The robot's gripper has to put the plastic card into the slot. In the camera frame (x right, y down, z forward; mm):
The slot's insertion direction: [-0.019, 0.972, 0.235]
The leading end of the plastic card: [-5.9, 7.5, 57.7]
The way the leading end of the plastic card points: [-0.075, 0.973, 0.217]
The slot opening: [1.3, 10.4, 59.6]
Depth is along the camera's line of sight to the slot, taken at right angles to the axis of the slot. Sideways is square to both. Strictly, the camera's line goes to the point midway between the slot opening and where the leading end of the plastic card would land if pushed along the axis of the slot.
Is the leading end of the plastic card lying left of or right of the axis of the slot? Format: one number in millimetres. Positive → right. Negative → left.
-7.3

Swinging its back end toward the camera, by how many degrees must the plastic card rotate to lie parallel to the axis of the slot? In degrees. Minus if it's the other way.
1

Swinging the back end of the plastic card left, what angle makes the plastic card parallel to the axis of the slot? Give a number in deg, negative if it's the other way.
3

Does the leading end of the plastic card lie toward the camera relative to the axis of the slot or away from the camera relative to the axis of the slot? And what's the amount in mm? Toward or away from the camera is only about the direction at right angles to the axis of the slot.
toward, 1.0 mm
